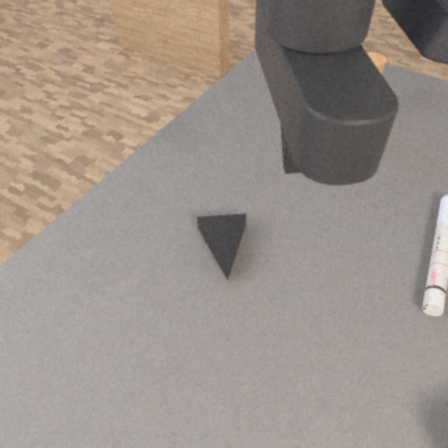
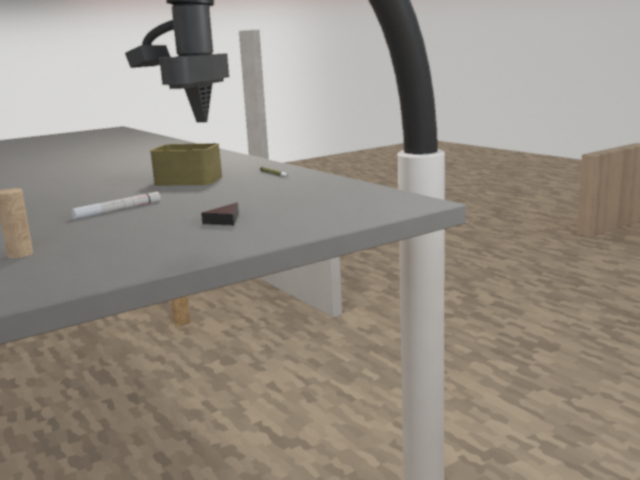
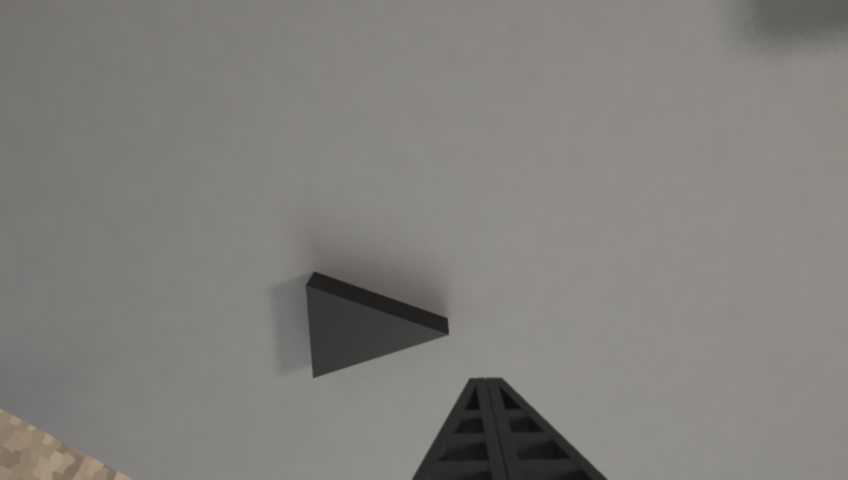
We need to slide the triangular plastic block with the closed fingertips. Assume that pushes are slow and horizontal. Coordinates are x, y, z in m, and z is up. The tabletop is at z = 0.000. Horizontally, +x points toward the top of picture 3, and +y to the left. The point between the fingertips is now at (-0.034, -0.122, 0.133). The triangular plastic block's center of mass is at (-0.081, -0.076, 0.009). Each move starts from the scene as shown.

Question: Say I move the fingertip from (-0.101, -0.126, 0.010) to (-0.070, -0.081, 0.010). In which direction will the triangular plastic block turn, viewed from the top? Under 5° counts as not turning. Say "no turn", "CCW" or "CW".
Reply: CCW

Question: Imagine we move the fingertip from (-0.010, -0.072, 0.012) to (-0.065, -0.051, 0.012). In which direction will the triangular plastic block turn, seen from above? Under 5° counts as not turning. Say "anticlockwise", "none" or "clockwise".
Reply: anticlockwise

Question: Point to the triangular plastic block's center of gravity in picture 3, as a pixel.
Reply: (358, 325)

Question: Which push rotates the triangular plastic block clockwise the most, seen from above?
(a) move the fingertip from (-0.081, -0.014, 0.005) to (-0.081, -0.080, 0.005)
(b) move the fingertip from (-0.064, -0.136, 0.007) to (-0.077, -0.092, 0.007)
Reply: (b)

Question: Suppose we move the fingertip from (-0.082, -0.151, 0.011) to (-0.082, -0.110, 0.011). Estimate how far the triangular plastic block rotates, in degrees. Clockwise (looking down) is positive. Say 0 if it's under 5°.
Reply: 0

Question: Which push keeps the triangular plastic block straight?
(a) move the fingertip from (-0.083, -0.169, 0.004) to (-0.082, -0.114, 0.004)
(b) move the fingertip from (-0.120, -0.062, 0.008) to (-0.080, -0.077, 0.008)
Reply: (a)

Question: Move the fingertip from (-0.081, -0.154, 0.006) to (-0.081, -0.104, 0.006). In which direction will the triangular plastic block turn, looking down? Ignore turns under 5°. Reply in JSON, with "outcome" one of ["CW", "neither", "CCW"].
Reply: {"outcome": "neither"}

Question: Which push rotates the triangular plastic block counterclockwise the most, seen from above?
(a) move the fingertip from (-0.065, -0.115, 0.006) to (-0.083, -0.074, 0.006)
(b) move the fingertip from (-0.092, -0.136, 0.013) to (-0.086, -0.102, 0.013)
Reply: (b)

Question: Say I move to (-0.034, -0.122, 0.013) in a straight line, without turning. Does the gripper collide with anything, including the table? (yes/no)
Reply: no
